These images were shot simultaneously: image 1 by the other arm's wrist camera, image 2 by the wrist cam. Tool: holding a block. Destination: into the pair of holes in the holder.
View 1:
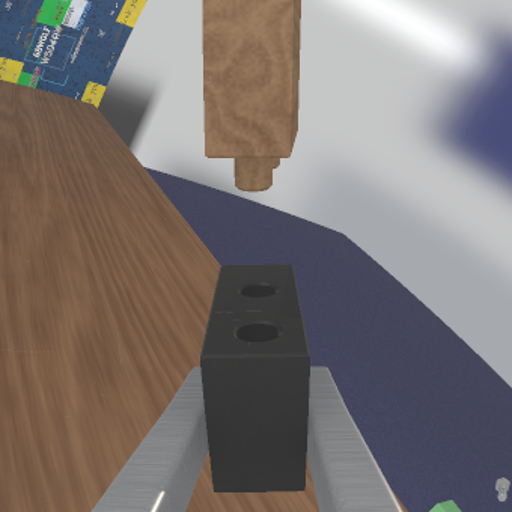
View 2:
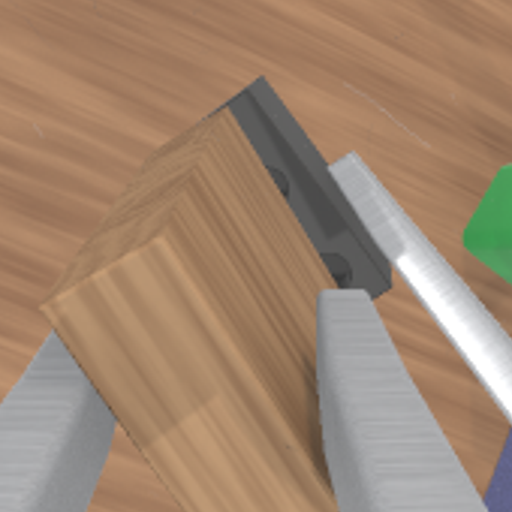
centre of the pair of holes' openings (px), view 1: [258, 308]
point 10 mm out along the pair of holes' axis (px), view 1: [257, 254]
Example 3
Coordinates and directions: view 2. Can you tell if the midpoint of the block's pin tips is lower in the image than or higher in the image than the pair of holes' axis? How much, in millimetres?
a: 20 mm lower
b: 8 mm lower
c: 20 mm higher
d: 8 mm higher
d
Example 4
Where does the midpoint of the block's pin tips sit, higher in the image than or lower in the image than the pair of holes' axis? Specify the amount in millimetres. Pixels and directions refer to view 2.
higher, 8 mm
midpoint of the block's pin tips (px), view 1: [259, 176]
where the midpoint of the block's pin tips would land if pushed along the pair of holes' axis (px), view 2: [268, 188]
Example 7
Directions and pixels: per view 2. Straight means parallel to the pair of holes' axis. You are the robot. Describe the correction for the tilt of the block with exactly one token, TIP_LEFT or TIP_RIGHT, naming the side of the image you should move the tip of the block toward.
TIP_RIGHT
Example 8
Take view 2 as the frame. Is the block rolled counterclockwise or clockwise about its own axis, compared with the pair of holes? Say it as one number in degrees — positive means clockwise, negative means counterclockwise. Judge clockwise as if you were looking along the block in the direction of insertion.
6
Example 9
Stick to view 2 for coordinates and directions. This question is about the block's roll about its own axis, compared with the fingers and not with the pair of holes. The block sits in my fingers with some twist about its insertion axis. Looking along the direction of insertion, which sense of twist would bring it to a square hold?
Clockwise
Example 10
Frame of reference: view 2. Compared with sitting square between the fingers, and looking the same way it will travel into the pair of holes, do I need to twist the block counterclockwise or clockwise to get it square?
clockwise
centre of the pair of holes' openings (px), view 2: [297, 232]
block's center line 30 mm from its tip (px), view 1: [260, 10]
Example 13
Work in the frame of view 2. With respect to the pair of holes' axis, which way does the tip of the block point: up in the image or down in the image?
up
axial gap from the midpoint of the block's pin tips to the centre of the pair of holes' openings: 22 mm
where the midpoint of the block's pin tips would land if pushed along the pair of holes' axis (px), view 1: [260, 289]
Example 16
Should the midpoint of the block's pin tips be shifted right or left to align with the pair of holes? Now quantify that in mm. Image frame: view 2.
right, 5 mm
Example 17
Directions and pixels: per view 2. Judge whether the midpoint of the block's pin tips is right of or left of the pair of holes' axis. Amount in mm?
left, 5 mm
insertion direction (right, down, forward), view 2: [0.12, -0.31, 0.94]
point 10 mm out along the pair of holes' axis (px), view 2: [294, 247]
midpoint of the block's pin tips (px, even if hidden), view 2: [255, 216]
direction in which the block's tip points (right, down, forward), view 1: [-0.02, 0.82, 0.58]
